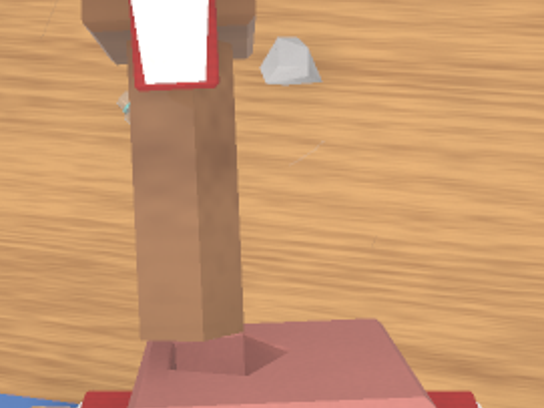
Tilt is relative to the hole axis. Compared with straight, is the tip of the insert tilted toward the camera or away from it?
The tip is tilted 11° toward the camera.
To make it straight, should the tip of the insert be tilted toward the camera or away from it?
The tip should be tilted 11° away from the camera.
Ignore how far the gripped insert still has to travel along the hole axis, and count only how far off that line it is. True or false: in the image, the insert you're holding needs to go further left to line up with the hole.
False
